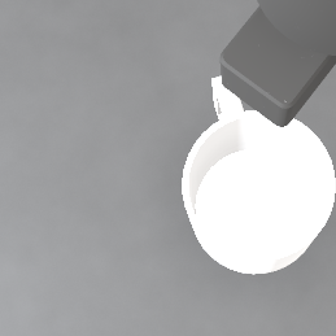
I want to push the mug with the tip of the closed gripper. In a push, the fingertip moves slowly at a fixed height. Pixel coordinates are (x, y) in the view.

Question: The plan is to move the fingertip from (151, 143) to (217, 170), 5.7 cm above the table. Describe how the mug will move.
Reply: It slides along with almost no turn.
